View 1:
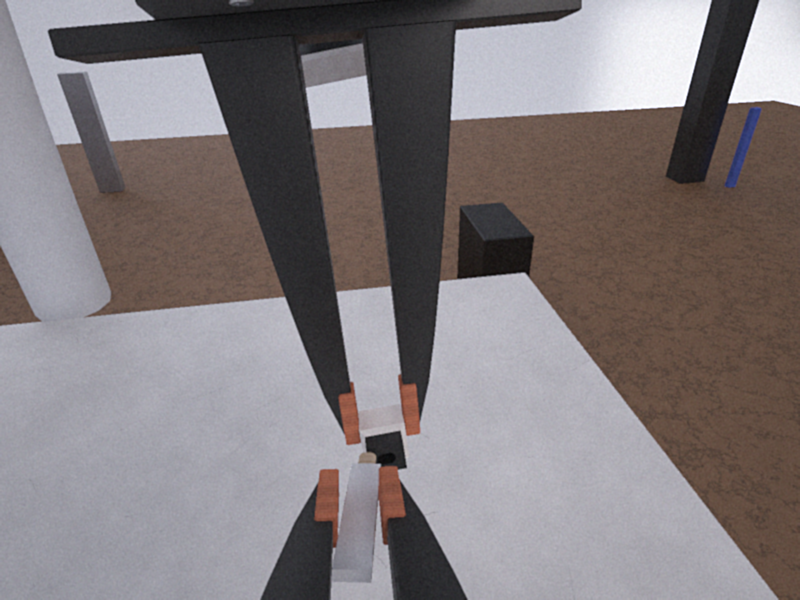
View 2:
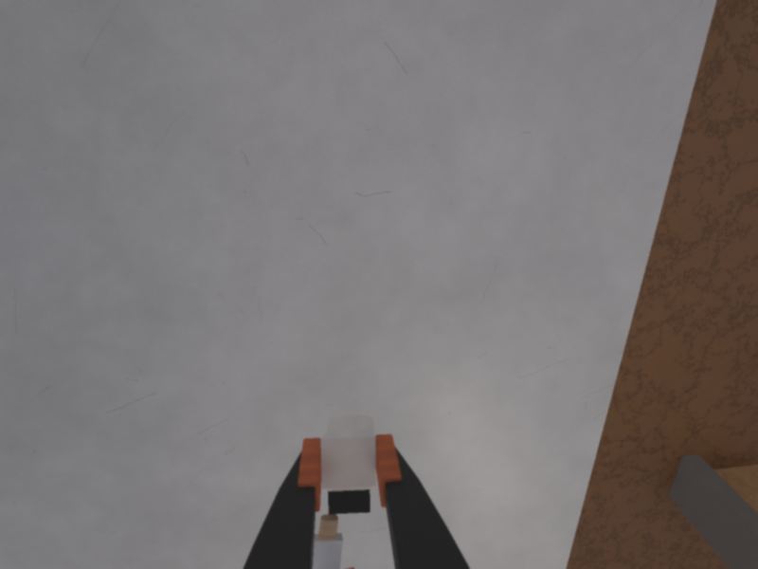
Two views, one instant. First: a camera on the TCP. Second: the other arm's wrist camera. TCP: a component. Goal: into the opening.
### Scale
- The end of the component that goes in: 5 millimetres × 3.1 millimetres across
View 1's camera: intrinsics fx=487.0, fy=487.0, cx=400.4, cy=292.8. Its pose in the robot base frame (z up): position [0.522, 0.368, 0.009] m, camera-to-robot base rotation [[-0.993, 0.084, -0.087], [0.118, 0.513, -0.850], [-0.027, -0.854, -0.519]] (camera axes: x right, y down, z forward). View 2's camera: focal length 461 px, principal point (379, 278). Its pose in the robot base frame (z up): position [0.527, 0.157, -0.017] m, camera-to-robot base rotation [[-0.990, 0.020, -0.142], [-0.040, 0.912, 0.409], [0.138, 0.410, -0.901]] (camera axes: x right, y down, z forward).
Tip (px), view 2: (329, 517)
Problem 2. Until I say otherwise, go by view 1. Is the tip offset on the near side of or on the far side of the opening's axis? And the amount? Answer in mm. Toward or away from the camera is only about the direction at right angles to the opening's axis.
Near side, 2 mm
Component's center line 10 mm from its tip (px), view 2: (326, 551)
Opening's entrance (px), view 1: (386, 458)
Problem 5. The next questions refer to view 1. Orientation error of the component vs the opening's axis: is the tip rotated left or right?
Right
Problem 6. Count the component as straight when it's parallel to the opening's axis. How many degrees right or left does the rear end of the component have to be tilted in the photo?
7° right.
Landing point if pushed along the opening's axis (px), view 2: (329, 511)
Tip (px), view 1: (367, 456)
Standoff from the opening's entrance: 2 mm
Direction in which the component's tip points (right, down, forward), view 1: [0.01, -0.24, 0.97]
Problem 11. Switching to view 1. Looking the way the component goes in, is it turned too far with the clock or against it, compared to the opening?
With it
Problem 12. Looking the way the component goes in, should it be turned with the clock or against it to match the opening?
Against it
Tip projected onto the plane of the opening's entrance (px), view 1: (367, 453)
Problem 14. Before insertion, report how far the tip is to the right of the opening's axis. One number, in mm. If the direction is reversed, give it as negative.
-6
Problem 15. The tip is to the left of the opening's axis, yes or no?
Yes
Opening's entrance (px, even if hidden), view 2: (349, 504)
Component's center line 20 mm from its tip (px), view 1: (361, 500)
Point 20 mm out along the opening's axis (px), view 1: (392, 499)
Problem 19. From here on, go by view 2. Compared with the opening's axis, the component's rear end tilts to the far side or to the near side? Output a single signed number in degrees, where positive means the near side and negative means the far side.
-1
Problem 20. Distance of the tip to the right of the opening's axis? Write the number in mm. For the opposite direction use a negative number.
-6
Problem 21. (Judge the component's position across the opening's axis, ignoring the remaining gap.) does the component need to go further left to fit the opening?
no
